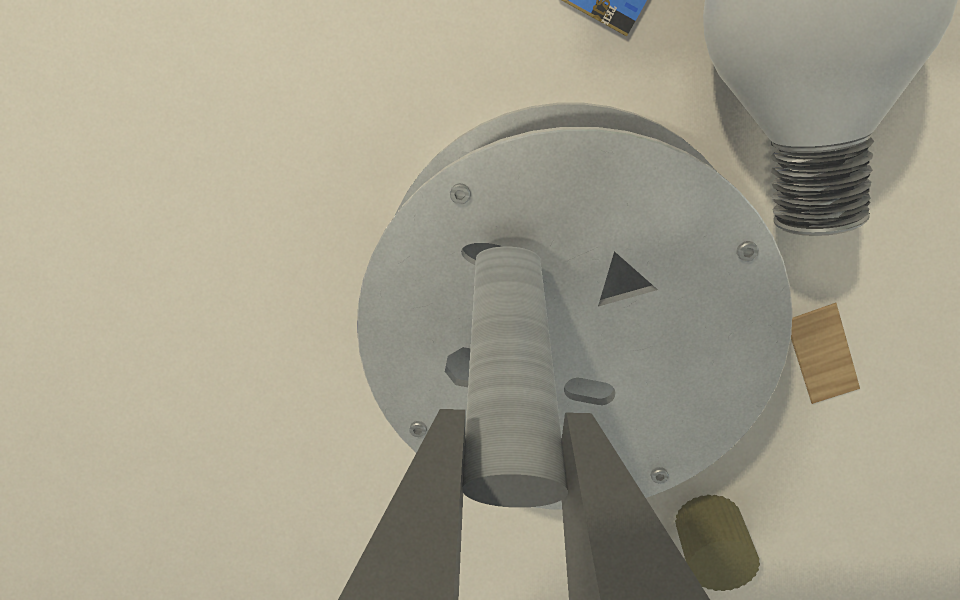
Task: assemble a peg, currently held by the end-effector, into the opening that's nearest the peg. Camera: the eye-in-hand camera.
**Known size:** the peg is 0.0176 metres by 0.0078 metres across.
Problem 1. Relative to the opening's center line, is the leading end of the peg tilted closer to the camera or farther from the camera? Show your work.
Leading end at (508, 259)
50 mm back along its center line: (511, 371)
If it were straight, that would be at (502, 350)
The difference has a component of 20.0 px farther from the camera
At about 4.18 px/mm, that's 20.0 / 4.18 = 4.8 mm
Its back end leans asin(4.8 / 50) = 6° that way, so its leading end points closer to the camera
=> closer
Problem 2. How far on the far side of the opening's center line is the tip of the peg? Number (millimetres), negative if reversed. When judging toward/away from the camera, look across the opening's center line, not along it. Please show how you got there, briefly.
Leading end at (508, 259), opening at (491, 256)
Gap along the axis ≈ 9.3 mm
Pushed straight in, it lands at (508, 247)
Its miss has a component of 11.4 px closer to the camera
Scale that way ≈ 3.26 px/mm
Offset = 11.4 / 3.26 = 3.5 mm
=> -3.5
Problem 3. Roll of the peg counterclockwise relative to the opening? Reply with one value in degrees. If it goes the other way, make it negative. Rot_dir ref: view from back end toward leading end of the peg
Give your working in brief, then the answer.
Across its leading end, its midline runs from (476, 258) to (539, 260)
Matched to the opening, that would run from (477, 253) to (538, 264)
So it's rolled about 9° counterclockwise
=> +9
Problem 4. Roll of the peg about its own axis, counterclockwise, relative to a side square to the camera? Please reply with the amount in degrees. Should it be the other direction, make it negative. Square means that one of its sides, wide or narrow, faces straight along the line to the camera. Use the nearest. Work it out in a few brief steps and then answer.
Across its leading end, its midline runs from (476, 258) to (539, 260)
Square to the camera, that would run from (476, 260) to (539, 258)
So it's rolled about 4° clockwise
=> -4
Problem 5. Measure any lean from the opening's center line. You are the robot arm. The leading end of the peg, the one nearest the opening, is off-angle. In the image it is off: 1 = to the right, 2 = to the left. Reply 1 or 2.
2
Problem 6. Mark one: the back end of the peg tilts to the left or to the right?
right
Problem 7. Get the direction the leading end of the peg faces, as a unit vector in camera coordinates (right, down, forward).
[0.02, -0.52, 0.86]
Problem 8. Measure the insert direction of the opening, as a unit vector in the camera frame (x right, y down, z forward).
[0.06, -0.43, 0.90]
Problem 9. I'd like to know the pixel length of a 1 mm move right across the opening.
3.5
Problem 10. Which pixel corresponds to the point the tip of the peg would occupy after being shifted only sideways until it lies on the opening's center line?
(490, 269)
